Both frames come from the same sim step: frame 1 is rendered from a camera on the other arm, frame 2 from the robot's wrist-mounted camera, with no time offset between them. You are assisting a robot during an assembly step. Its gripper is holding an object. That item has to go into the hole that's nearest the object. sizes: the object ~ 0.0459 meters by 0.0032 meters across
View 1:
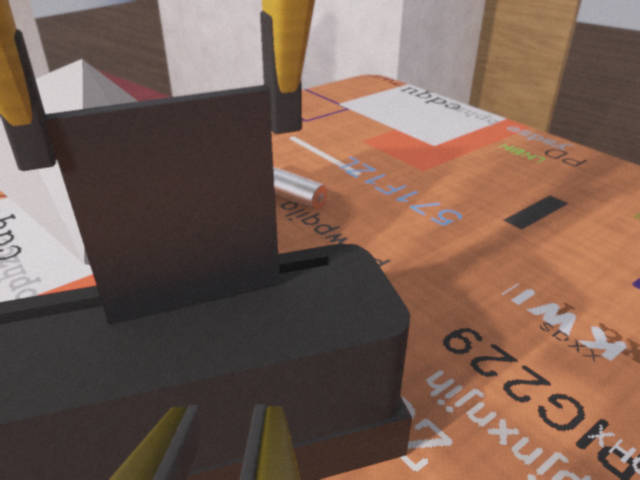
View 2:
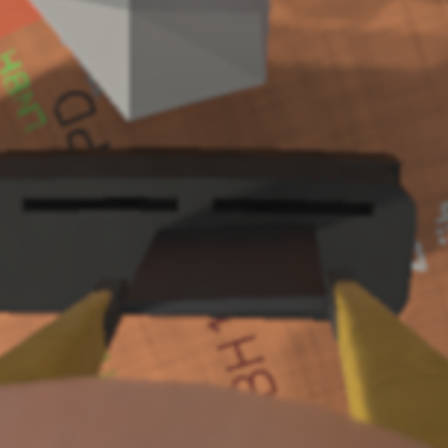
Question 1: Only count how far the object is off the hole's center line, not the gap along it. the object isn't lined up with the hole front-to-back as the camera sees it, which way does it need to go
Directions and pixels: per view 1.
back, away from the camera
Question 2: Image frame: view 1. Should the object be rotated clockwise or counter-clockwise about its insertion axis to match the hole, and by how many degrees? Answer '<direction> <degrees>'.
clockwise 4
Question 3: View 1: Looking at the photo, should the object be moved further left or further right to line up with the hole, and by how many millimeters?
Further right, 15.9 mm
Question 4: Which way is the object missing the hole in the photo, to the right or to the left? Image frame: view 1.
It's missing it to the left.
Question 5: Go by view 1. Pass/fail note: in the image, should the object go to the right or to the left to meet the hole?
To the right
